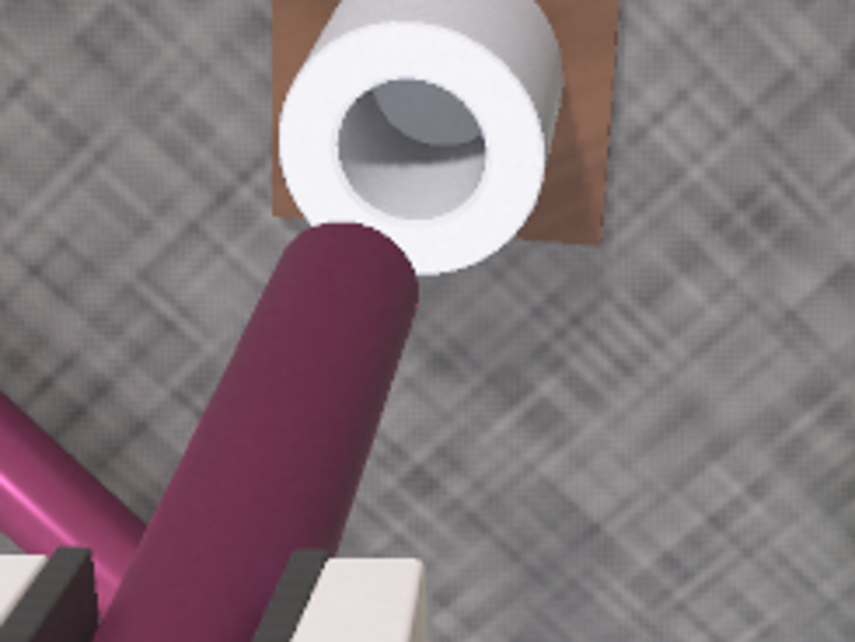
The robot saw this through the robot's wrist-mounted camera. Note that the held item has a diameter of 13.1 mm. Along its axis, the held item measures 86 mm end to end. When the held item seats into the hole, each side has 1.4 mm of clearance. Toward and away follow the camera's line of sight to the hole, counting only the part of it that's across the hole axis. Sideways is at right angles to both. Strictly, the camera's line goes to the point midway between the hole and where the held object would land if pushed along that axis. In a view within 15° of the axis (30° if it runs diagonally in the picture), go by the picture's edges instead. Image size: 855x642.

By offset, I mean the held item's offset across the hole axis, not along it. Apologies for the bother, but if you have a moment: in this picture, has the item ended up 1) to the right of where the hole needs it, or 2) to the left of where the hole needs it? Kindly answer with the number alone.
2
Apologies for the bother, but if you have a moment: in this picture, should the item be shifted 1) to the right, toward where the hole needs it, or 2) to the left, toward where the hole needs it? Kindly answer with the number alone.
1
